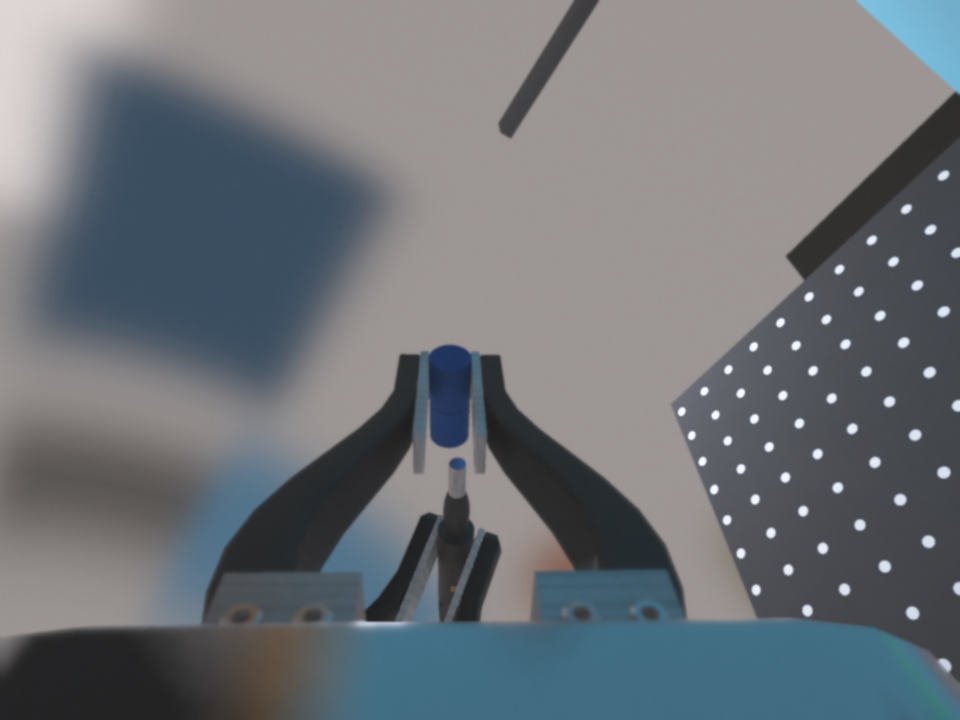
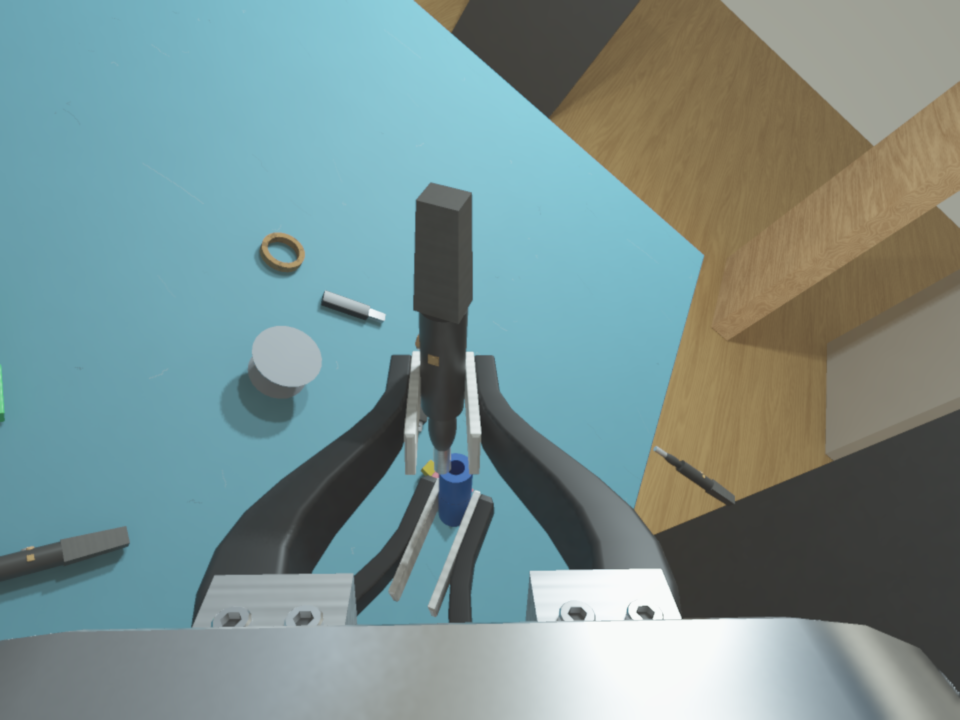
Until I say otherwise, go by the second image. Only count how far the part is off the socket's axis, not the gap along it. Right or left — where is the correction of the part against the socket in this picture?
Right
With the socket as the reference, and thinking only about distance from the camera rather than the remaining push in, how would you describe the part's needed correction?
Further from the camera
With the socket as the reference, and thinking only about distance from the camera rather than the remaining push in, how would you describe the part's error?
Closer to the camera than the target
